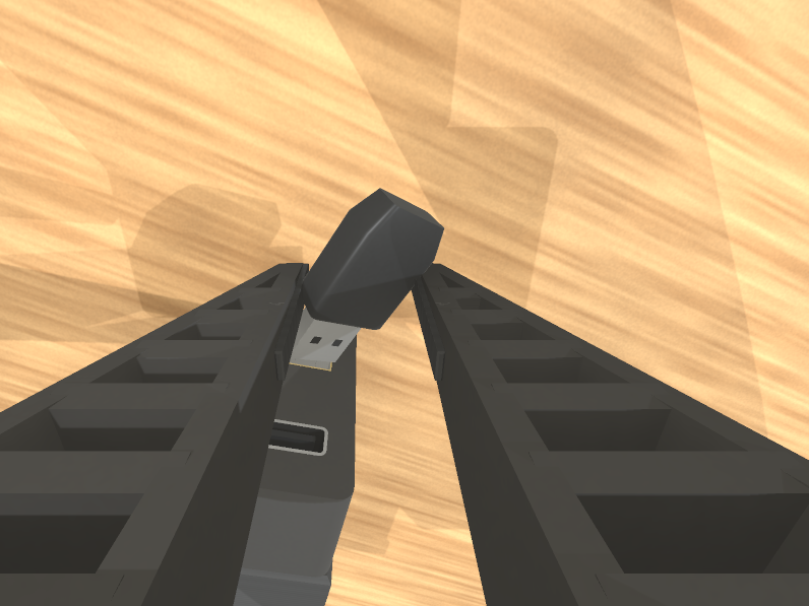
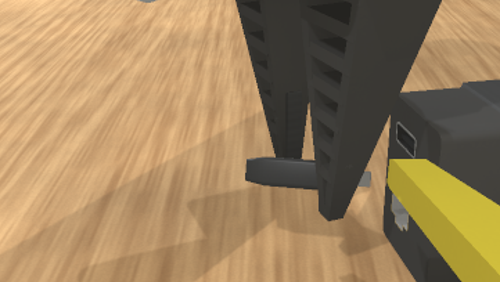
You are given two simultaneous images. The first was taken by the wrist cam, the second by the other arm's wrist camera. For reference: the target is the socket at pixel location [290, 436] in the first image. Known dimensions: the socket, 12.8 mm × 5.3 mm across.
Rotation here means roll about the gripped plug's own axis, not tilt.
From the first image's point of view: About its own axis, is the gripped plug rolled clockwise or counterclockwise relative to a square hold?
Counterclockwise
